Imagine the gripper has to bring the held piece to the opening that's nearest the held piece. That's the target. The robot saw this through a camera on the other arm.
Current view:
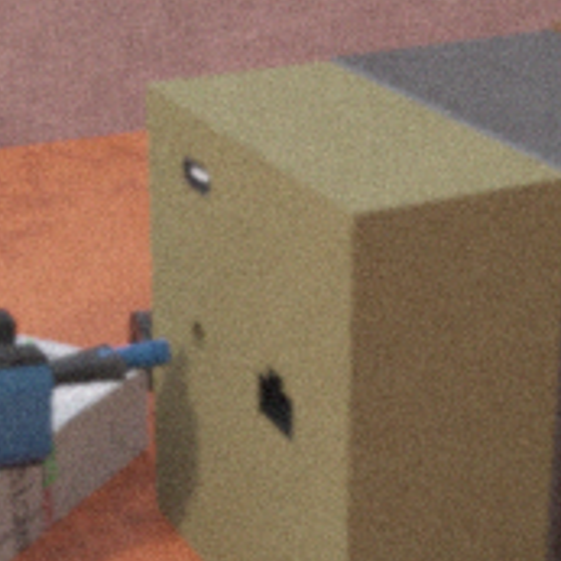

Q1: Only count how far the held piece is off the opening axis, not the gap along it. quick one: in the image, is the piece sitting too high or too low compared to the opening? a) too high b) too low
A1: b
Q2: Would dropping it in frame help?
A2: No
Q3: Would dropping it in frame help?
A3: No
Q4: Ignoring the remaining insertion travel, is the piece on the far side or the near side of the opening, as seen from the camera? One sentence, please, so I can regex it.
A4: It is on the far side.
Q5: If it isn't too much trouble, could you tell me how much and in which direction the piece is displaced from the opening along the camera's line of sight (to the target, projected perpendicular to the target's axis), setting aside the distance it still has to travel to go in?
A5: 6.3 mm away from the camera
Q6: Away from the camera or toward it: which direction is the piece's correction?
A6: Toward the camera.
